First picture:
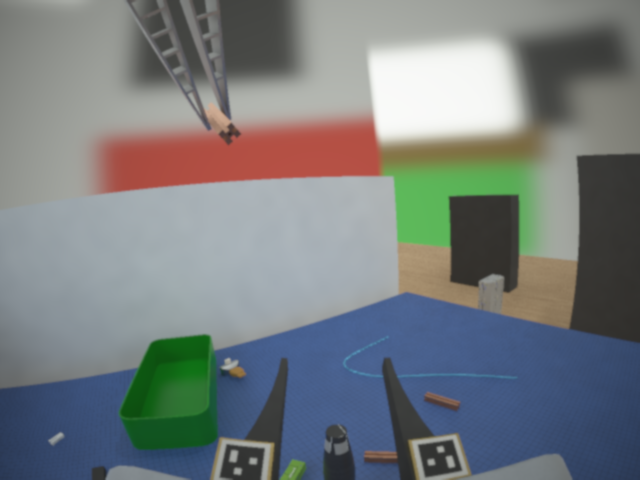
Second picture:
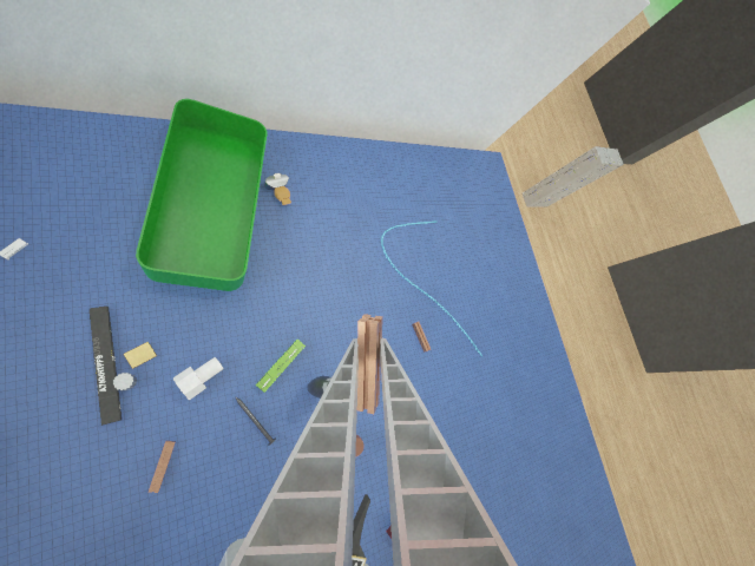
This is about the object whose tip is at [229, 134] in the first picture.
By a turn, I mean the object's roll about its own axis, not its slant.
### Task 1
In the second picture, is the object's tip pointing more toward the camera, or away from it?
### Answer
Away

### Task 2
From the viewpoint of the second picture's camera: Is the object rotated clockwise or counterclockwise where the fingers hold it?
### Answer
Clockwise

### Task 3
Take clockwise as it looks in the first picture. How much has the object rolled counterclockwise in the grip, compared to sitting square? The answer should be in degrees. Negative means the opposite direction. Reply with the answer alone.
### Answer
18

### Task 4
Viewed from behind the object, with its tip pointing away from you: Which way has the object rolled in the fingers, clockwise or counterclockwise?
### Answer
Clockwise
